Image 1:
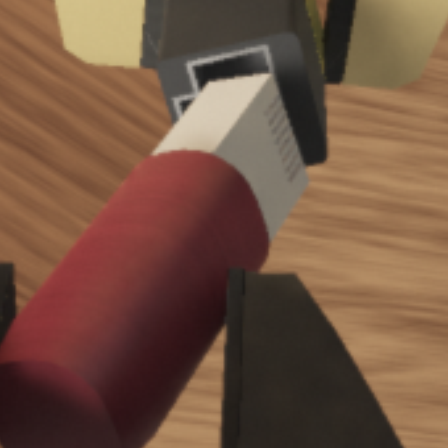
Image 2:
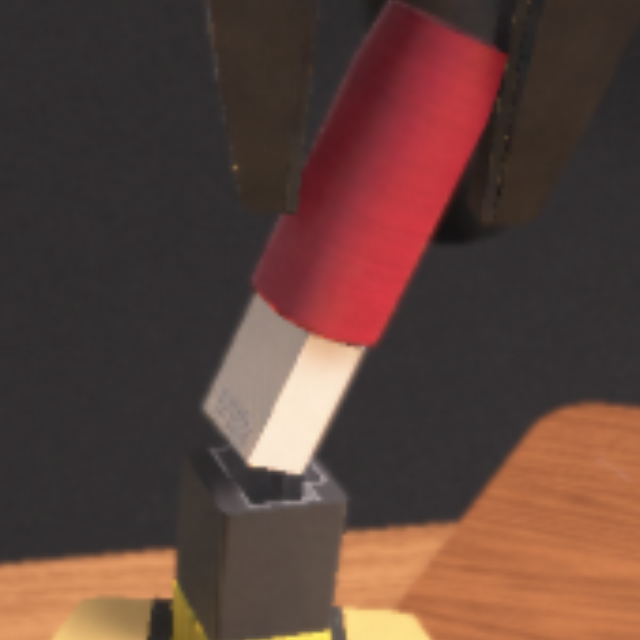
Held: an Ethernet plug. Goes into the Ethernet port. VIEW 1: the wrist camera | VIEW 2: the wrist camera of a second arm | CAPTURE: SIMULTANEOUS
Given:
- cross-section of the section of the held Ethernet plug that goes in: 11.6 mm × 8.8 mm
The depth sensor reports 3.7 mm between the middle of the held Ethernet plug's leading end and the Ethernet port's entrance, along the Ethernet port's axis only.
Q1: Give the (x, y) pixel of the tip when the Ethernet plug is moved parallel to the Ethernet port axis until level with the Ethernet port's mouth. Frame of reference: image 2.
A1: (247, 473)

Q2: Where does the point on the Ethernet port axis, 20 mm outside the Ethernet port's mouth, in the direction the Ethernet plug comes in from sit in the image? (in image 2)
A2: (281, 295)

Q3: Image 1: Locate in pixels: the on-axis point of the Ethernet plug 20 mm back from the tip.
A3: (179, 245)

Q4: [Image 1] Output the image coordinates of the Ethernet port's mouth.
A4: (243, 112)

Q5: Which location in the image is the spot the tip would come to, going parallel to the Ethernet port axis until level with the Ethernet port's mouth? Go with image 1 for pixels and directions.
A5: (261, 112)

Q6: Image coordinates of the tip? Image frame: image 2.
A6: (250, 442)

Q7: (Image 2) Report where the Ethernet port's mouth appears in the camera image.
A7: (263, 473)

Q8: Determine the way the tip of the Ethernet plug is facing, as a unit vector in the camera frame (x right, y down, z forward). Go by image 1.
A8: [0.37, -0.55, 0.75]

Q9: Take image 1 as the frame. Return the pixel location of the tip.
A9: (260, 131)

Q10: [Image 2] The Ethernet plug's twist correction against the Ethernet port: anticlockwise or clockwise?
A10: The twist correction is clockwise.

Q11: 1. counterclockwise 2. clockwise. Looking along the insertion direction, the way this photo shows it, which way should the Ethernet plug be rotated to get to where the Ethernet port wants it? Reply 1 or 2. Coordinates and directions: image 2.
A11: 2

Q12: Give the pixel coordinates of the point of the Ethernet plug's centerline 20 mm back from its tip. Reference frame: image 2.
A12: (333, 269)

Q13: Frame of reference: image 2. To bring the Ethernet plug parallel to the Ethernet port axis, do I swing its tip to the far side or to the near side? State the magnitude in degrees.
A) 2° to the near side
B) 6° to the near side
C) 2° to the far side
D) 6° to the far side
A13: D

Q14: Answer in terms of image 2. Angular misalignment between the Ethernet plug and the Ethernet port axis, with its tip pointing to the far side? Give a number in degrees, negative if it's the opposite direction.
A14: -6

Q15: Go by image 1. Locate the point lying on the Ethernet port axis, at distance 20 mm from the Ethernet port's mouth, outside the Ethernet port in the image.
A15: (238, 220)

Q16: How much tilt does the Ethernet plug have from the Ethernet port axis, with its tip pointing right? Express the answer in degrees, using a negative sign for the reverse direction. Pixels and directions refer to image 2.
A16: -19

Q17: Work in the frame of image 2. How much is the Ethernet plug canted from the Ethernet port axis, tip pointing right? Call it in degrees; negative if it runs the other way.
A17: -19

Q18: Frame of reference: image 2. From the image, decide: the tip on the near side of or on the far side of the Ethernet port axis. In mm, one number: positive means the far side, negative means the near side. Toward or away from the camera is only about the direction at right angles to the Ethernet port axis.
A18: 0
